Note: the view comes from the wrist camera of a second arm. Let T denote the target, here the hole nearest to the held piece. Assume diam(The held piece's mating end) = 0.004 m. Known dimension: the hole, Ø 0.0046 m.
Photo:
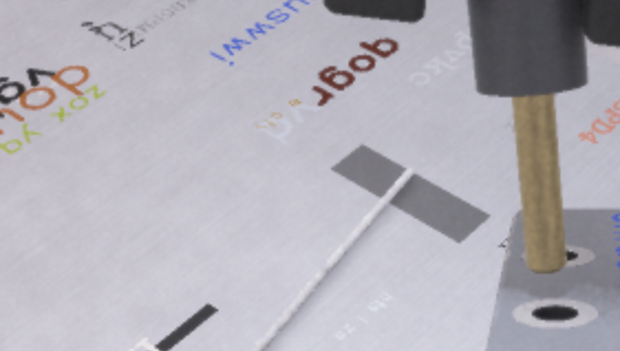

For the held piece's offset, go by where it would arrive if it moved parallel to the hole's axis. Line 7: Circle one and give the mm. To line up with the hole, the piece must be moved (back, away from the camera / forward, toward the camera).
Forward, toward the camera, 5.2 mm

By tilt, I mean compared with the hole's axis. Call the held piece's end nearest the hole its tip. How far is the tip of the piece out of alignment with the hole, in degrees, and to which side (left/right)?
4 degrees, right

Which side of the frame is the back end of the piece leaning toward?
Left

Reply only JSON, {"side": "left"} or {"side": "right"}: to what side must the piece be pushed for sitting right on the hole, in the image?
{"side": "right"}
